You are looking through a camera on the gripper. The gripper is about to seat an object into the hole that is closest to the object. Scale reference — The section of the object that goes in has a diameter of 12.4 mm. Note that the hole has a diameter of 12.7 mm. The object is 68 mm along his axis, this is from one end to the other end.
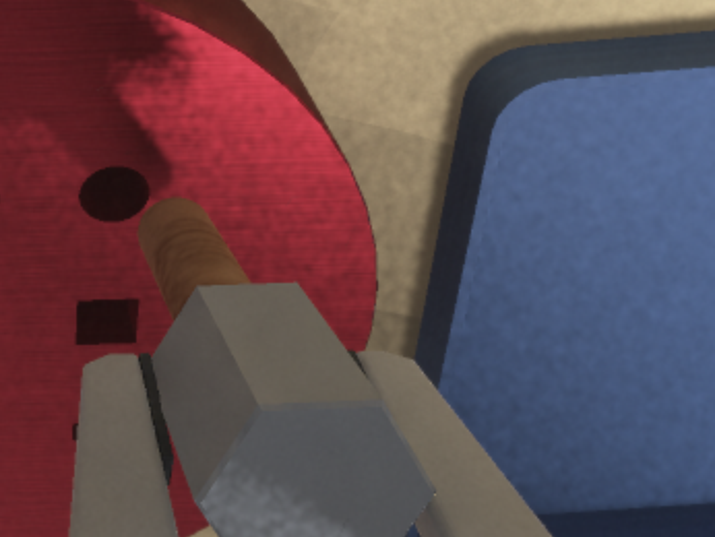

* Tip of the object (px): [174, 231]
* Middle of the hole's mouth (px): [114, 194]
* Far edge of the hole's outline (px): [121, 221]
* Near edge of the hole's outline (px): [106, 167]
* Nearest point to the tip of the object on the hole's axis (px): [124, 237]
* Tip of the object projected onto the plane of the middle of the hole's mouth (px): [161, 189]

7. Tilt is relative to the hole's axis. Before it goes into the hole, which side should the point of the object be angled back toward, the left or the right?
It should be angled back toward the right.

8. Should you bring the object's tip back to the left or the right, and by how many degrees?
The right, 4.7°

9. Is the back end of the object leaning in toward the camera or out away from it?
toward

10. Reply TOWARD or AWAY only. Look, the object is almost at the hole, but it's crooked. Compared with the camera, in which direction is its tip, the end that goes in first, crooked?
AWAY
